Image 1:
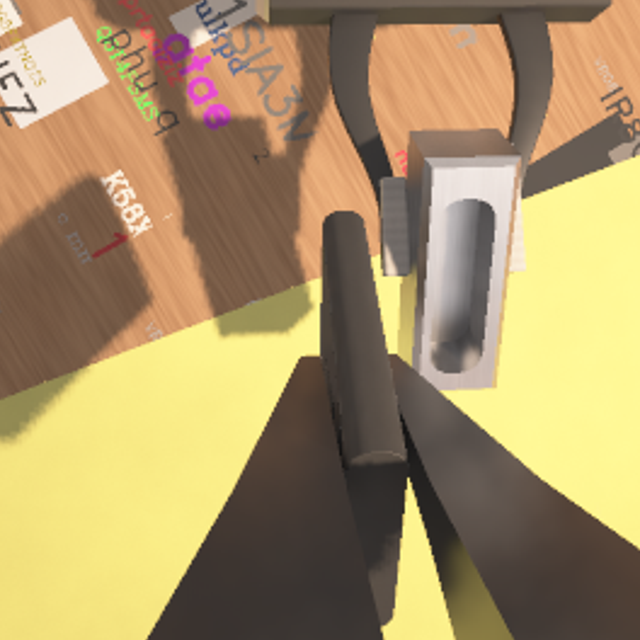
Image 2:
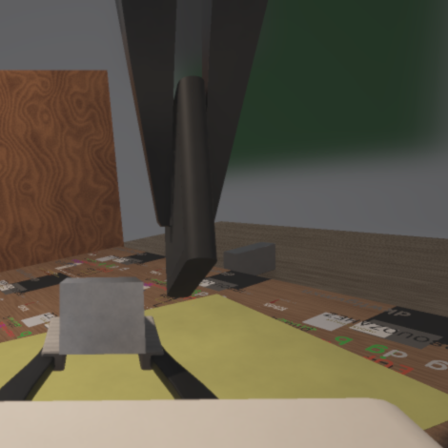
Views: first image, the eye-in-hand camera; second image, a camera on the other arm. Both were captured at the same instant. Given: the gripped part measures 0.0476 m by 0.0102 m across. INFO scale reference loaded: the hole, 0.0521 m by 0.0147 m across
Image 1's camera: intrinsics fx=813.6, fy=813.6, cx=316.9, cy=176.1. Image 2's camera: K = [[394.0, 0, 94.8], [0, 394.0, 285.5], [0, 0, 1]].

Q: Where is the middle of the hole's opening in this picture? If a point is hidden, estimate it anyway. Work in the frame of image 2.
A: (103, 294)

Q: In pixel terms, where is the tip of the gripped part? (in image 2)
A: (188, 281)

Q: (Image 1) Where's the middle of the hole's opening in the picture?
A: (461, 290)

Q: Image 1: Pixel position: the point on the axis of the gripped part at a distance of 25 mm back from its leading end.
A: (349, 359)

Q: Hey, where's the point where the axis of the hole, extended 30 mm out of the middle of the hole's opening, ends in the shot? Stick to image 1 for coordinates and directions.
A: (494, 357)

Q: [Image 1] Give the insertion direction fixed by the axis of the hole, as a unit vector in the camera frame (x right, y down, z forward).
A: [-0.08, -0.38, 0.92]

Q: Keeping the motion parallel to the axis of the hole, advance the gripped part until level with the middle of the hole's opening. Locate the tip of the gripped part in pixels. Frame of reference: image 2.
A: (189, 292)

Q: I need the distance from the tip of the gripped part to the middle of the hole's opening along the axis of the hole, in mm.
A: 4 mm

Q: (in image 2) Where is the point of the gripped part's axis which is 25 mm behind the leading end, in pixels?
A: (185, 220)

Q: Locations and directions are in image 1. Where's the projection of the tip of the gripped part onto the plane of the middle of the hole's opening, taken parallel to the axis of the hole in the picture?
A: (339, 282)

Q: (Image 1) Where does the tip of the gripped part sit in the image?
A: (341, 290)

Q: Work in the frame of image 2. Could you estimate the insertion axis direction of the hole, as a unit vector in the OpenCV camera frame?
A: [0.01, 0.99, -0.17]

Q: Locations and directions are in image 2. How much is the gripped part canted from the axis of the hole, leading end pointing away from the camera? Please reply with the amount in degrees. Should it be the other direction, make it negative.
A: -7

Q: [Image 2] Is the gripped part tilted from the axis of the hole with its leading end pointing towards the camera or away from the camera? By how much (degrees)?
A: Towards, 7°

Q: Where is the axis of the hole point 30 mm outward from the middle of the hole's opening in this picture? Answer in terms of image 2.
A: (102, 220)

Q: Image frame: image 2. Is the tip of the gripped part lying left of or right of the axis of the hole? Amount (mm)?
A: Right, 32 mm

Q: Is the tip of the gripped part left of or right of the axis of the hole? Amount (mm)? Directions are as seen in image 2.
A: Right, 32 mm

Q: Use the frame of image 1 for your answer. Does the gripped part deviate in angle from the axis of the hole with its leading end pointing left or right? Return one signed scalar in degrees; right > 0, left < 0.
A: 4

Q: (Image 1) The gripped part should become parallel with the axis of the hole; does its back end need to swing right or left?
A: Right

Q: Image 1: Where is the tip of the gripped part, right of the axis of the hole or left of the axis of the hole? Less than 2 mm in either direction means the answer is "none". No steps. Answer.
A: Left

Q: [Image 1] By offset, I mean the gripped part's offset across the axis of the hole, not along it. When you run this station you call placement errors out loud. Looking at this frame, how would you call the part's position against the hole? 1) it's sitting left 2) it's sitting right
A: 1

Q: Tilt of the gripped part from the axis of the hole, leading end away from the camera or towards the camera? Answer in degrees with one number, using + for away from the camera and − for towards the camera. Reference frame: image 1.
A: -6

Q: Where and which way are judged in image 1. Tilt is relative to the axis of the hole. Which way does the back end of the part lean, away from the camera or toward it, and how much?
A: Away from the camera, 6 degrees.
